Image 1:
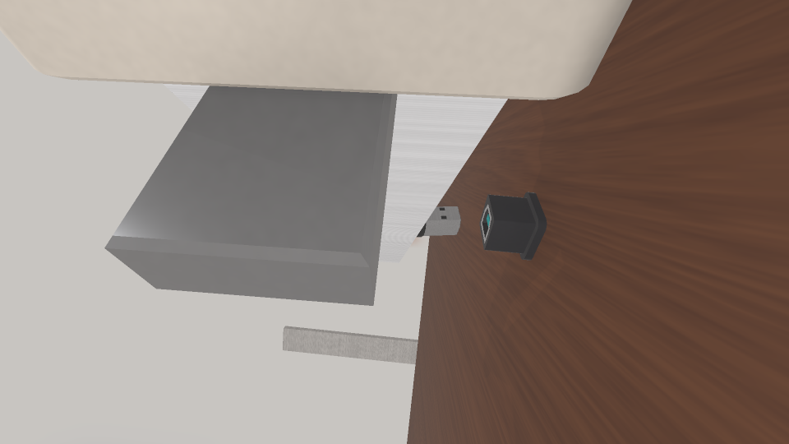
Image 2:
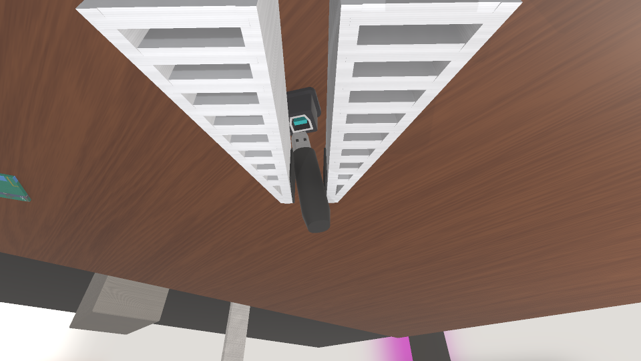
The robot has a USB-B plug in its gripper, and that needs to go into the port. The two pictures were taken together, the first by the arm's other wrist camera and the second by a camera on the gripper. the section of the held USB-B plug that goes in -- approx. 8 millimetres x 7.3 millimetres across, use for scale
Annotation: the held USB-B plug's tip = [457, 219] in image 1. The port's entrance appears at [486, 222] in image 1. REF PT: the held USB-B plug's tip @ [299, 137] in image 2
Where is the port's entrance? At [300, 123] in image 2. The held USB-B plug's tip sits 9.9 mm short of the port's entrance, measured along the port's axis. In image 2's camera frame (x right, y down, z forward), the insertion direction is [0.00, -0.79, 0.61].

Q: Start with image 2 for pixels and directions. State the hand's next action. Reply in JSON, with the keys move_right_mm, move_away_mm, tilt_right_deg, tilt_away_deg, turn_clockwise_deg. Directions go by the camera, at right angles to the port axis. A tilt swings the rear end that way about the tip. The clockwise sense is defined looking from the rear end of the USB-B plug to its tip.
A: {"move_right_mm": 0.0, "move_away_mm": 0.0, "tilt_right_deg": -10, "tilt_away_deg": 3, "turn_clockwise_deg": -14}
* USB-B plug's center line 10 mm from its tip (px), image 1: [428, 220]
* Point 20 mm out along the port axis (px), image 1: [427, 216]
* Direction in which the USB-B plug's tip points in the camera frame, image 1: [0.99, -0.03, 0.10]
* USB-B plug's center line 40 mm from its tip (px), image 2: [314, 206]
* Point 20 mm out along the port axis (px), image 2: [299, 153]
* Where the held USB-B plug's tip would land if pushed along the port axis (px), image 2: [300, 123]
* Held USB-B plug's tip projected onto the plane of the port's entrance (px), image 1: [486, 221]
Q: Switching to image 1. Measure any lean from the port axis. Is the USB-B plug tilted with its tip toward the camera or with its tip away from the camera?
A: It's tilted 7.8° with its tip away from the camera.
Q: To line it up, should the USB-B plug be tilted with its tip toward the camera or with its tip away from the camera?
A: Tilt it 7.8° with its tip toward the camera.
